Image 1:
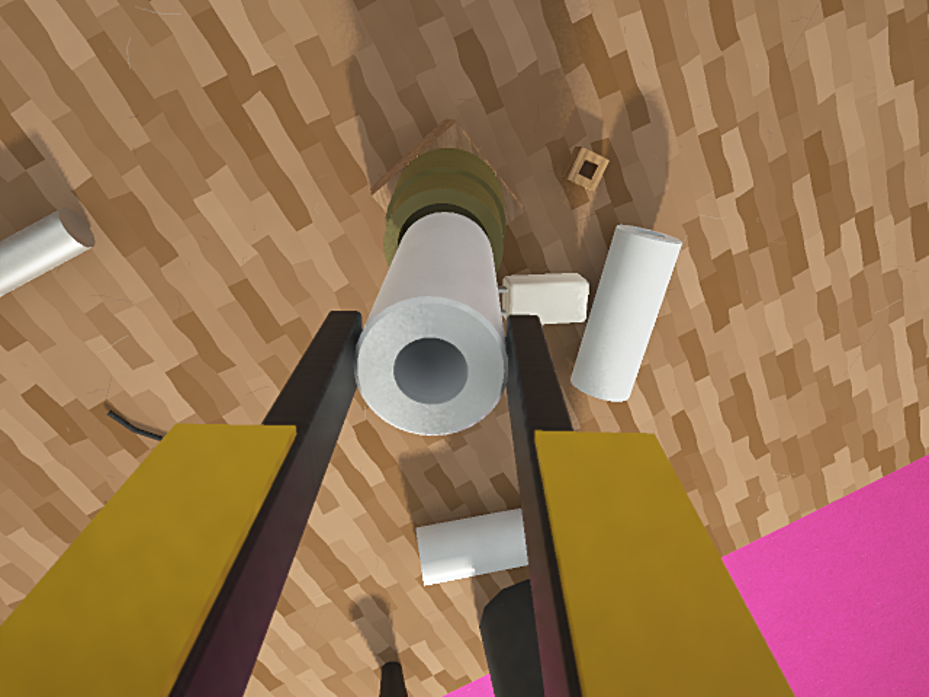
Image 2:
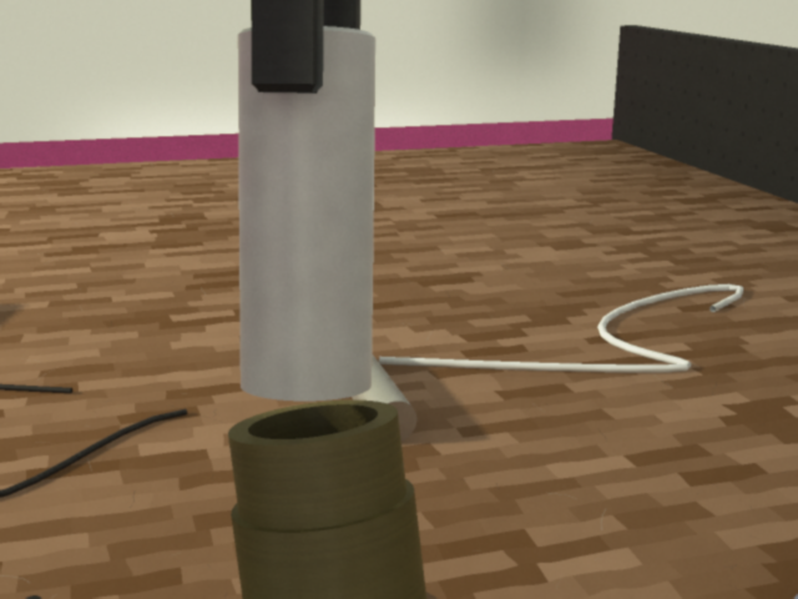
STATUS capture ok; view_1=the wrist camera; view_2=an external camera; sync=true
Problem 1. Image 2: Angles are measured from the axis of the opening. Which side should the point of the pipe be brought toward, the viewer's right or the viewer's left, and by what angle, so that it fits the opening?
The viewer's right, 7°
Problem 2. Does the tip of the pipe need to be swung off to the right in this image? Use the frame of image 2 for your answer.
Yes.
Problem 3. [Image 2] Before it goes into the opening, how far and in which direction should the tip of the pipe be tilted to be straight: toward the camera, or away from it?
2° toward the camera
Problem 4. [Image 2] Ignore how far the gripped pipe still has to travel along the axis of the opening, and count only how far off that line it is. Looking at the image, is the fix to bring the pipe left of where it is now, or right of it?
The fix is to bring it right.
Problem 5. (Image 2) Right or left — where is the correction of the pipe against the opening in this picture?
Right
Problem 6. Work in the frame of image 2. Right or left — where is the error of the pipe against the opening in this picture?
Left
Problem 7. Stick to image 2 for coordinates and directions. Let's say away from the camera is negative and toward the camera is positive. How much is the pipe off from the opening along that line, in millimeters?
+1 mm
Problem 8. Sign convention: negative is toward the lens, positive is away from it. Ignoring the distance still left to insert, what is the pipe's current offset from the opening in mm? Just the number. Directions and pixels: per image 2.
-1
